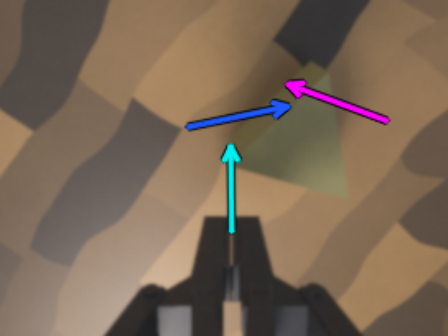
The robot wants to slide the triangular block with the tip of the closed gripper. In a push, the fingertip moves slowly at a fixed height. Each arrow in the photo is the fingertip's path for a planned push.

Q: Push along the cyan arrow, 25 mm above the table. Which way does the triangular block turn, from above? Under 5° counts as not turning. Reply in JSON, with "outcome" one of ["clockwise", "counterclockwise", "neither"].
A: {"outcome": "clockwise"}

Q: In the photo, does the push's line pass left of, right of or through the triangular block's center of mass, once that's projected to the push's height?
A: Left of it

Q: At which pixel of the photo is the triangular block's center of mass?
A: (294, 134)

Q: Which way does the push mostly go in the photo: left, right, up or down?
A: up

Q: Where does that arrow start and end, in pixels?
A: From (231, 231) to (230, 146)
